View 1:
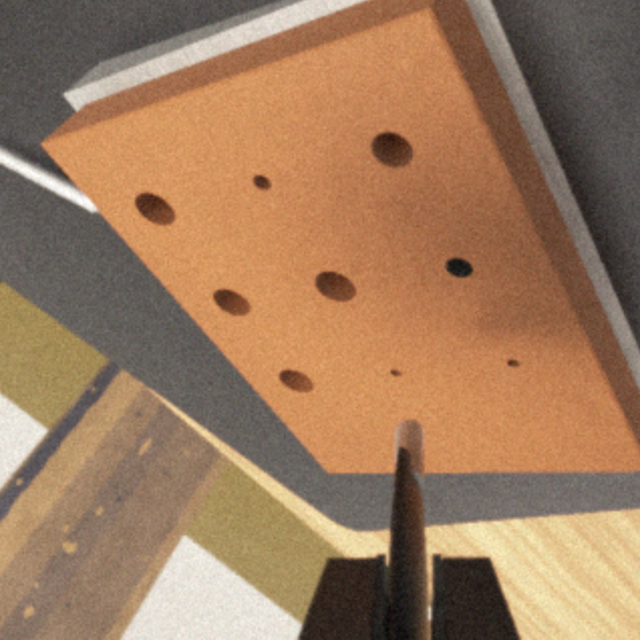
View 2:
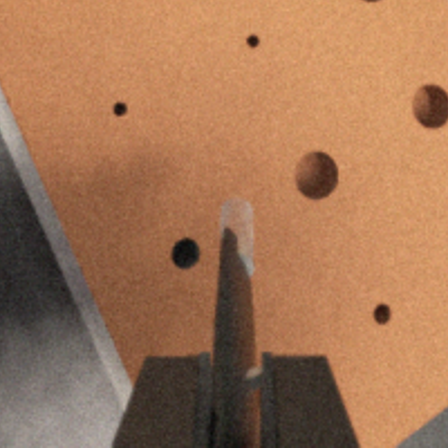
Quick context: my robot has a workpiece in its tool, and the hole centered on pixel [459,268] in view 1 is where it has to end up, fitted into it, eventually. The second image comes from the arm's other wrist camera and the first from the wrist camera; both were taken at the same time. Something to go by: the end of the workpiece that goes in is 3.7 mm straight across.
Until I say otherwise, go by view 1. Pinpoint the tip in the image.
(409, 430)
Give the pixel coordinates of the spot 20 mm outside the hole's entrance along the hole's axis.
(427, 381)
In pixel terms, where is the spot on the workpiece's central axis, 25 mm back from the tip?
(409, 586)
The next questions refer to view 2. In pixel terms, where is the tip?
(236, 210)
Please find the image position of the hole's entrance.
(185, 253)
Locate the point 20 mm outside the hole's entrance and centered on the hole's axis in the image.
(217, 289)
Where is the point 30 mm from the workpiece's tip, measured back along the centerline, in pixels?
(235, 432)
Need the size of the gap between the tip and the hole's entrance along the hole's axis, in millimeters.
22.1 mm
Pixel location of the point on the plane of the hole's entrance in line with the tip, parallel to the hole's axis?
(199, 186)
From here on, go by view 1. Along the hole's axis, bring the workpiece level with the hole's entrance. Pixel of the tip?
(445, 305)
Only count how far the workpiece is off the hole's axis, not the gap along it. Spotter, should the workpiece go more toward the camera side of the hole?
Yes
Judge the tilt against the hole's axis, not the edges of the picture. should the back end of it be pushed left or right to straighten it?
left
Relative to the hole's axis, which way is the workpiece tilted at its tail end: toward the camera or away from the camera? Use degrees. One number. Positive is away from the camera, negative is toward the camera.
-28
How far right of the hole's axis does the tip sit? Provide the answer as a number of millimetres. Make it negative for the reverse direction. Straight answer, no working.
-0.5
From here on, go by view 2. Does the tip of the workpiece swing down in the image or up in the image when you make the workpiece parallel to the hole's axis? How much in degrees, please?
down, 25°
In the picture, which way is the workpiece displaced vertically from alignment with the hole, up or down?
Up
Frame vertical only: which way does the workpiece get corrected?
Toward the bottom
